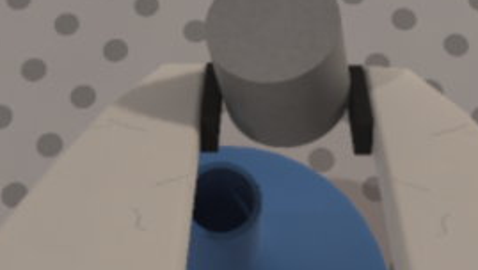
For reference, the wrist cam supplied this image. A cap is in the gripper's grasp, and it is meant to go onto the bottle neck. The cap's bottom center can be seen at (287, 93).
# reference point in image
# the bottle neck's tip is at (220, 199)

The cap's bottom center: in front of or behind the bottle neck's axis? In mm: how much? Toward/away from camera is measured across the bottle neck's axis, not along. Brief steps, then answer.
Bottom at (287, 93), bottle neck at (220, 199)
Gap along the axis ≈ 12.3 mm
Pushed straight on, it lands at (285, 130)
Its miss has a component of 69.9 px away from the viewer
Scale that way ≈ 7.12 px/mm
Offset = 69.9 / 7.12 = 9.8 mm
So: behind, 9.8 mm
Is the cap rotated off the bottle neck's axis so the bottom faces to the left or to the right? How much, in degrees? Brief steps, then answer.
Bottom at (287, 93)
10 mm back along its center line: (278, 50)
If it were straight, that would be at (290, 58)
The difference has a component of 11.8 px to the left
At about 8.43 px/mm, that's 11.8 / 8.43 = 1.4 mm
Its tail end leans asin(1.4 / 10) = 8° that way, so its bottom points to the right
So: right, 8°
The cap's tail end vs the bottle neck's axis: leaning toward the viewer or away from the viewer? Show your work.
Bottom at (287, 93)
10 mm back along its center line: (278, 50)
If it were straight, that would be at (290, 58)
The difference has a component of 8.7 px away from the viewer
At about 7.59 px/mm, that's 8.7 / 7.59 = 1.1 mm
Its tail end leans asin(1.1 / 10) = 6° that way, so its bottom points toward the viewer
So: away
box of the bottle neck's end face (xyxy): [178, 160, 262, 240]
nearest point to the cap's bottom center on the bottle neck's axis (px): (218, 166)
